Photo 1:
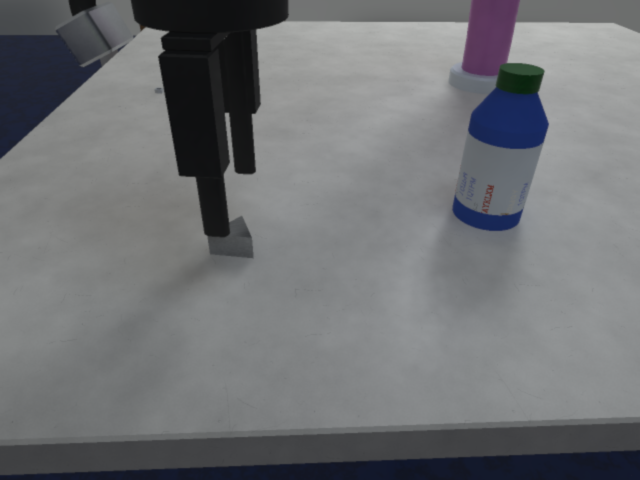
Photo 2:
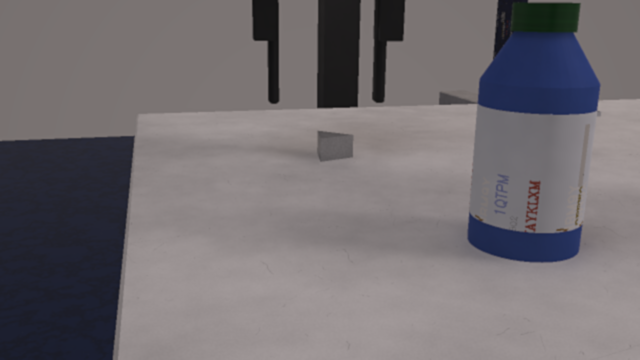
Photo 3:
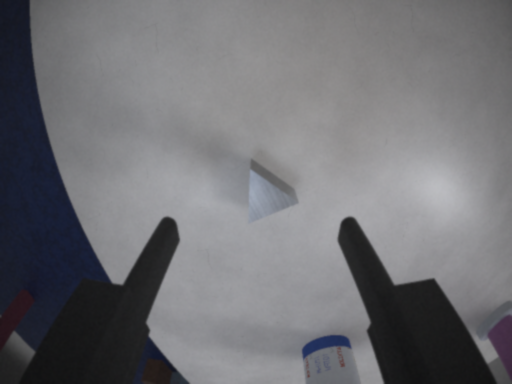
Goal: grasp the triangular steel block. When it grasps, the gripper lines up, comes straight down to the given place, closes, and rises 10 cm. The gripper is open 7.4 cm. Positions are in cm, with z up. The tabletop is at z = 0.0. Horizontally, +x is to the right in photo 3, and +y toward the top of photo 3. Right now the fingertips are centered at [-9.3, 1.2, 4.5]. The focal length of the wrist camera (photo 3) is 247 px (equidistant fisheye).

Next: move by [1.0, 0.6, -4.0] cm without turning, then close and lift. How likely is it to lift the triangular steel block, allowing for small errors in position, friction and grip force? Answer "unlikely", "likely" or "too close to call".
too close to call

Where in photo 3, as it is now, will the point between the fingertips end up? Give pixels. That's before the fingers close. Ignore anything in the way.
[275, 184]

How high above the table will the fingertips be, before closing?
0.5 cm

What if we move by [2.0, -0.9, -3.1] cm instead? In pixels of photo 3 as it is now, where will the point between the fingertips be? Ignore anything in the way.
[292, 214]

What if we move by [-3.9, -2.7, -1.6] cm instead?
[190, 253]

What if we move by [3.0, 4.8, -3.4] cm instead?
[317, 114]

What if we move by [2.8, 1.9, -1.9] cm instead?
[316, 177]

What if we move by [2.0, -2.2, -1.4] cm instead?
[294, 249]

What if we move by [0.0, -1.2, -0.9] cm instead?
[258, 240]

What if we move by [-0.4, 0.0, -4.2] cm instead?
[252, 191]

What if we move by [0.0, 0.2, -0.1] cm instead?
[258, 226]
